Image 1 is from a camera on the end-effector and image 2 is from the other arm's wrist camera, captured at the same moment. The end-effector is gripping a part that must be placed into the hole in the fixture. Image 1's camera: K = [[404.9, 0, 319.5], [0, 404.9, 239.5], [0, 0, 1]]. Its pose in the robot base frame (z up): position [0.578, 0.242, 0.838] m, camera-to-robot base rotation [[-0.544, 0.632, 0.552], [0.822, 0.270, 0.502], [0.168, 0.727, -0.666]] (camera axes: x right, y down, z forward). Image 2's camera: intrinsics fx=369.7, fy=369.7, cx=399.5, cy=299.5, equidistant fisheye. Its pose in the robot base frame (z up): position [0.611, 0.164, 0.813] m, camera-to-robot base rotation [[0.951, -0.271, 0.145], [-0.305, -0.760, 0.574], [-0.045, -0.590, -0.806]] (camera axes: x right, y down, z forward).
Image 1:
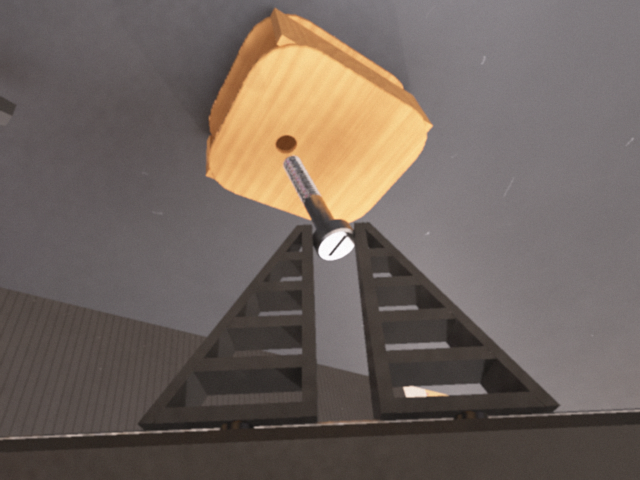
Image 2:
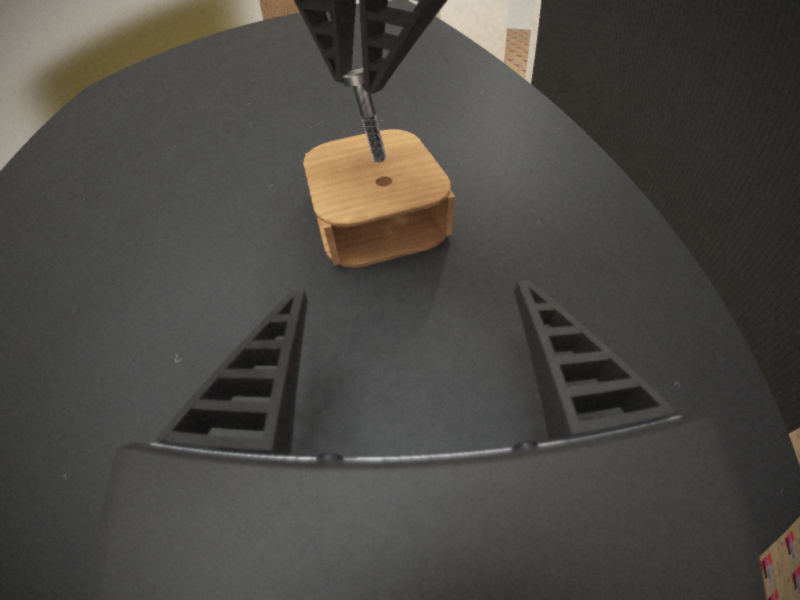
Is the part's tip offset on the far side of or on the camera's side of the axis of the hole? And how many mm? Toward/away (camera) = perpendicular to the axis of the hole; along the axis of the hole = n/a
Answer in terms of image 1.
1 mm to the camera's side
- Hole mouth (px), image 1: (286, 144)
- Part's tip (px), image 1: (291, 162)
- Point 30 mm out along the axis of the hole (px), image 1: (297, 202)
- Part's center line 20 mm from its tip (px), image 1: (312, 201)
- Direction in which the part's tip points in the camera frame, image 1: [-0.36, -0.69, 0.63]
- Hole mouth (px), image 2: (383, 181)
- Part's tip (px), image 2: (380, 159)
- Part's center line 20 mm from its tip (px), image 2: (368, 115)
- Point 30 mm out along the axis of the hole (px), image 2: (378, 119)
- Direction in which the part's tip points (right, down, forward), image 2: [0.20, 0.67, 0.71]
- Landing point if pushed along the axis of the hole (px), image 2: (382, 181)
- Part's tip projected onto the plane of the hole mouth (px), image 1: (287, 142)
